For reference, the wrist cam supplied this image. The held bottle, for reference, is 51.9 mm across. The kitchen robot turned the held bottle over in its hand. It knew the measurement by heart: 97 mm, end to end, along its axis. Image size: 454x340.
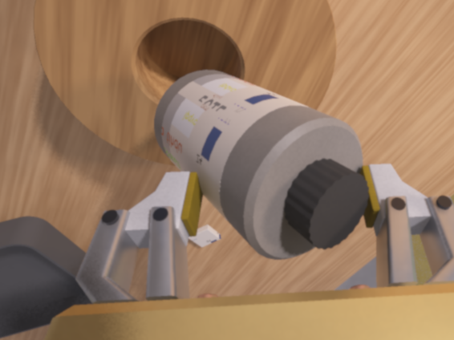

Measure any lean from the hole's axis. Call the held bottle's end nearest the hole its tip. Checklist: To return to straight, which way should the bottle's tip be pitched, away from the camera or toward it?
The tip should be pitched 20° toward the camera.
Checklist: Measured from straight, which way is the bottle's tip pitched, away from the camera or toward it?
The tip is pitched 20° away from the camera.
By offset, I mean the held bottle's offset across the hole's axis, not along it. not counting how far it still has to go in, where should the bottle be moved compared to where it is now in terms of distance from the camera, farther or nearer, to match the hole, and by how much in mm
nearer, 6.8 mm
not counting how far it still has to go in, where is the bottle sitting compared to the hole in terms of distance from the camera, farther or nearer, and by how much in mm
farther, 6.8 mm
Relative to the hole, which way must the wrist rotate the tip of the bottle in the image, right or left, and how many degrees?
Right, 23 degrees
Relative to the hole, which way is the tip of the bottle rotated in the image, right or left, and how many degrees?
Left, 23 degrees
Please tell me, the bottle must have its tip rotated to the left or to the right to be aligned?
To the right.
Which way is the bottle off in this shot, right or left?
It's off to the right.
